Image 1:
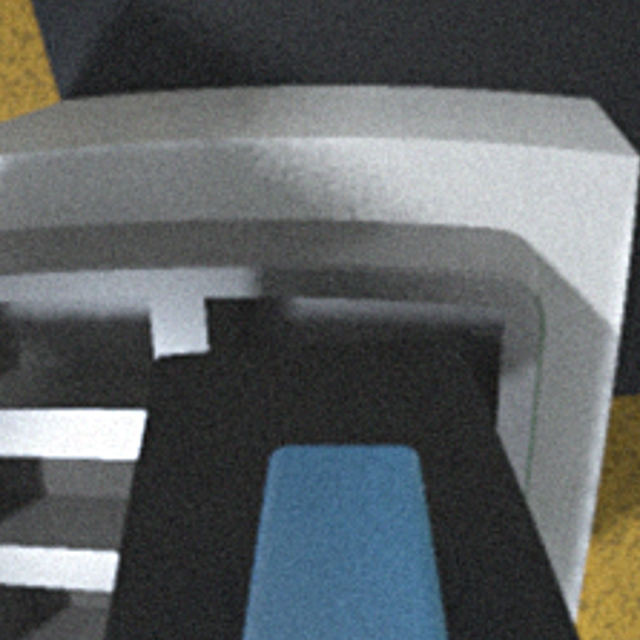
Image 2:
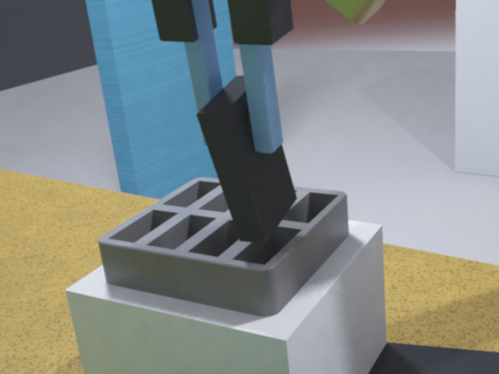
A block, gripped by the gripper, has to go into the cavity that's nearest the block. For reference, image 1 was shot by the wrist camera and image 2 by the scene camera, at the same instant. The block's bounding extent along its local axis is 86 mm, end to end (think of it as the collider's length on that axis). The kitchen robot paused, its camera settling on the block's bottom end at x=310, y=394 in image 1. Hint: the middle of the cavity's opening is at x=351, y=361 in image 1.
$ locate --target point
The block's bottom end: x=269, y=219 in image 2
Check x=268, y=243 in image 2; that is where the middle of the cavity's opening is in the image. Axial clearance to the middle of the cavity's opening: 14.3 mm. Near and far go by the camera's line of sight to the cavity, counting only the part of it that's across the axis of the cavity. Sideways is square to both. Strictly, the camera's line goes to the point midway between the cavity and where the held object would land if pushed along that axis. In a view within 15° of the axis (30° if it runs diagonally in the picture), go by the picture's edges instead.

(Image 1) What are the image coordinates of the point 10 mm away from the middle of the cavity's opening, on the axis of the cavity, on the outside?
x=342, y=384
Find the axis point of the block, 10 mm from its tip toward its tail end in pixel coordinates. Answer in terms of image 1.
x=313, y=425
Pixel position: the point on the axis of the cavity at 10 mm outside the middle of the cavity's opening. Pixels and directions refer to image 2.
x=266, y=229
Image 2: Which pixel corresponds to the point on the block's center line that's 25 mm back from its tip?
x=258, y=185
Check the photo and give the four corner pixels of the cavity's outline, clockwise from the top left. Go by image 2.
x=231, y=259, x=271, y=225, x=302, y=229, x=264, y=265
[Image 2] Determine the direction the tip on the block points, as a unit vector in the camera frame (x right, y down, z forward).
[0.26, 0.83, 0.50]
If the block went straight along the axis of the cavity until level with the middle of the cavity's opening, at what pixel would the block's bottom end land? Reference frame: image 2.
x=271, y=240
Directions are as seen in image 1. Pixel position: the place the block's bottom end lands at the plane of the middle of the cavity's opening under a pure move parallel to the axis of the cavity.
x=326, y=360
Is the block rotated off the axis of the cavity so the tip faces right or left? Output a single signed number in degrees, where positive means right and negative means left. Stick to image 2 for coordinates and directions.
+10
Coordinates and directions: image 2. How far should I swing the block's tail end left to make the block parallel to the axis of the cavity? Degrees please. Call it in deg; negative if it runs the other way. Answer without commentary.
-10
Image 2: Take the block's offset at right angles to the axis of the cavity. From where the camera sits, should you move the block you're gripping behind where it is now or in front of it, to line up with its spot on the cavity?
In front
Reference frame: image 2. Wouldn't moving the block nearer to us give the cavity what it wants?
Yes
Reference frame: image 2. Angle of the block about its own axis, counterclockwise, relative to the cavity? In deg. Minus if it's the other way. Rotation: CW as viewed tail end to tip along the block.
0
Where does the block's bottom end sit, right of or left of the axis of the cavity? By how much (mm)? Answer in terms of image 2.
2.2 mm right
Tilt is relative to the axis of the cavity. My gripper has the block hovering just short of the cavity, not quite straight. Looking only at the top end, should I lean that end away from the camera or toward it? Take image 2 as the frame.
Away from the camera.
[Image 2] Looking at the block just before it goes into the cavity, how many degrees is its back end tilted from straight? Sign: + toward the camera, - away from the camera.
+10°
